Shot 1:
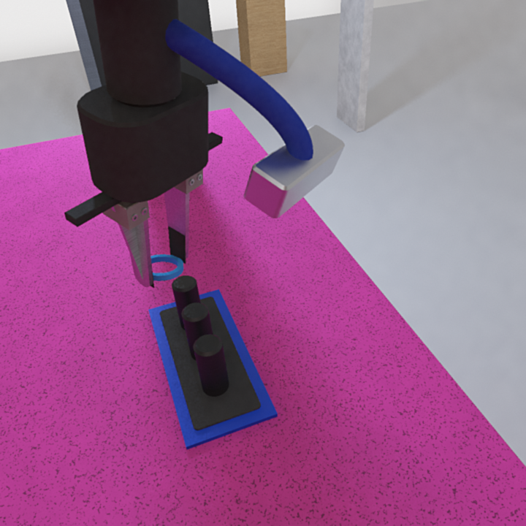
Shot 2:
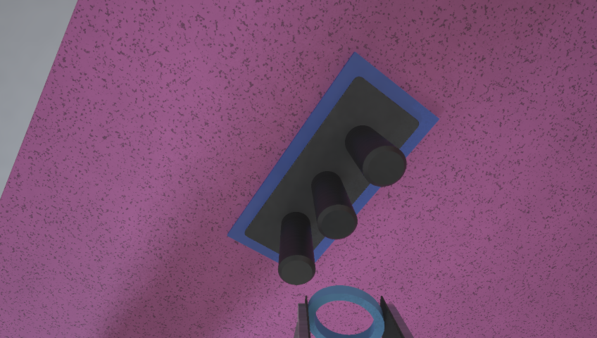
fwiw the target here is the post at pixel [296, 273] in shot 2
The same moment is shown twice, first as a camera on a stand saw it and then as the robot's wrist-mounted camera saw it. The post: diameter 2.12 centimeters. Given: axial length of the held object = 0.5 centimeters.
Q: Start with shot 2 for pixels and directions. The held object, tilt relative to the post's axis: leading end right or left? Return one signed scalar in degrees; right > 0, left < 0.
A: 11

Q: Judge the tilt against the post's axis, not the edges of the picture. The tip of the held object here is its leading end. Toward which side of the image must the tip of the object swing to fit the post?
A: Left
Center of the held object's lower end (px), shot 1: (161, 270)
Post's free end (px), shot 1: (183, 281)
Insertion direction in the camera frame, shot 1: [0.06, 0.78, 0.62]
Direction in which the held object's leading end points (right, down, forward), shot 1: [-0.05, 0.88, 0.48]
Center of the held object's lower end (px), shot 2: (344, 313)
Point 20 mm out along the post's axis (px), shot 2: (297, 302)
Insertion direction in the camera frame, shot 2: [-0.02, -0.36, 0.93]
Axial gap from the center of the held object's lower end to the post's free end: 28 mm
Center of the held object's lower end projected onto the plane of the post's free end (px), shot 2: (334, 269)
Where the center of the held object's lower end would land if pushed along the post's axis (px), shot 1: (168, 297)

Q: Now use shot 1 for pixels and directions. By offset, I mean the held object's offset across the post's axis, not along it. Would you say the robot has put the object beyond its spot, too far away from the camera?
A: No

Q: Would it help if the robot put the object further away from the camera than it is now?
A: Yes
